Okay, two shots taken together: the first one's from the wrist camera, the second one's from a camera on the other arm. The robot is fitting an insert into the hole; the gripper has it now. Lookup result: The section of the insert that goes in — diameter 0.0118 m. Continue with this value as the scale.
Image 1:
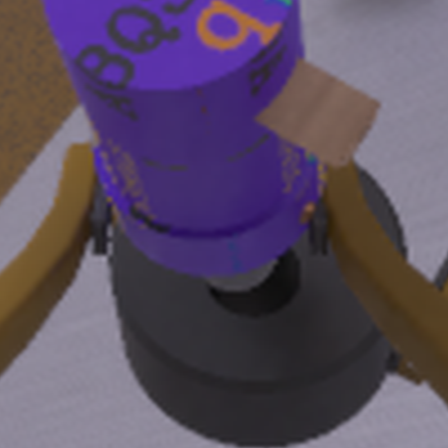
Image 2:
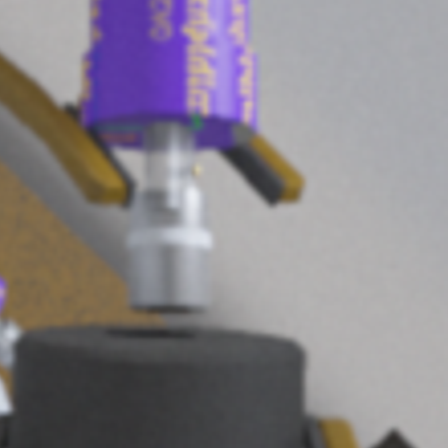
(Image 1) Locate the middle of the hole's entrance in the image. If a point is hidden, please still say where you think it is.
[253, 272]
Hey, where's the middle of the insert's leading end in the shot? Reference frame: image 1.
[235, 251]
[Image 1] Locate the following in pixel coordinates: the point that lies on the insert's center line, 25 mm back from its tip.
[216, 176]
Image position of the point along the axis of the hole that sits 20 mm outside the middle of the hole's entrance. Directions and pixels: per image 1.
[249, 193]
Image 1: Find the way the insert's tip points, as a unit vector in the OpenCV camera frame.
[0.12, 0.55, 0.83]
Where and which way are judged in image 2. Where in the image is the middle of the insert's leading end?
[168, 309]
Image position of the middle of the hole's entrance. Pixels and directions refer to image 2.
[149, 334]
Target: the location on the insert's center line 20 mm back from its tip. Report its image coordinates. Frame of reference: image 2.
[168, 175]
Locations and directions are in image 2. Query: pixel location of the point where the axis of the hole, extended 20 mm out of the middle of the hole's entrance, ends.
[154, 197]
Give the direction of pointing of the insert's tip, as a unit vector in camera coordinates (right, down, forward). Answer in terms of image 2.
[0.00, 0.99, -0.15]
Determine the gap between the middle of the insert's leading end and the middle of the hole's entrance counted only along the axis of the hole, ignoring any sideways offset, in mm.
4 mm
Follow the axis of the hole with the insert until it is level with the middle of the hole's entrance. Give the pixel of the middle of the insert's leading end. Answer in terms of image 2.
[167, 334]
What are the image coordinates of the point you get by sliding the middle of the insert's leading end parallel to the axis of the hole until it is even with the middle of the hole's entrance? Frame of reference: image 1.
[235, 264]
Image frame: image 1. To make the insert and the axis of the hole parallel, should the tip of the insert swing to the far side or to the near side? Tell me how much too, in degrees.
near side, 9°
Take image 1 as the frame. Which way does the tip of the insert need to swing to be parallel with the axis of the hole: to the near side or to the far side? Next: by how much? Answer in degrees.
near side, 9°
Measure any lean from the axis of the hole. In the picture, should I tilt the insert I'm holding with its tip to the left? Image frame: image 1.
Yes
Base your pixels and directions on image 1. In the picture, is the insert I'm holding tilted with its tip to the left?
No
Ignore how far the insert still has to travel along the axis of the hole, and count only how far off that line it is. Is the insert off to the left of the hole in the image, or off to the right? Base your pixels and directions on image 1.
It's off to the left.
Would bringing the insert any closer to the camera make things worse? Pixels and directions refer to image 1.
No
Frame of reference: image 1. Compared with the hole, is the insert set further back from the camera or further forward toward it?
Further back
